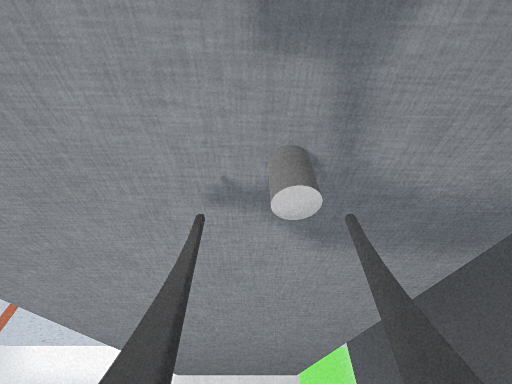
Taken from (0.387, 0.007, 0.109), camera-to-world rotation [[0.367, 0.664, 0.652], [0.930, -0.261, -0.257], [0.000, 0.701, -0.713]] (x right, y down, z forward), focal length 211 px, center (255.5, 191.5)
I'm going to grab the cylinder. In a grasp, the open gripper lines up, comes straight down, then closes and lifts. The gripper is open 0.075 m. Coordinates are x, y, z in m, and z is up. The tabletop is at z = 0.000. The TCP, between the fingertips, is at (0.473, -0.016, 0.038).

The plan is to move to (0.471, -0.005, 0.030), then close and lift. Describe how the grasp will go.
It's held firmly, and lifts cleanly.

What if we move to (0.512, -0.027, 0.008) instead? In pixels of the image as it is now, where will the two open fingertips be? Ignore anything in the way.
(225, 219) and (323, 219)

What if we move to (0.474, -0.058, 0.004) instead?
(162, 193) and (268, 193)

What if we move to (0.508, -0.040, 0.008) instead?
(209, 219) and (306, 219)

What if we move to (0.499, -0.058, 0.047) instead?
(166, 267) and (284, 267)

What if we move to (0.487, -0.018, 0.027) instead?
(218, 216) and (339, 216)

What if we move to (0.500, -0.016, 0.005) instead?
(231, 202) and (335, 202)

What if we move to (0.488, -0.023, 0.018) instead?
(213, 208) and (327, 208)
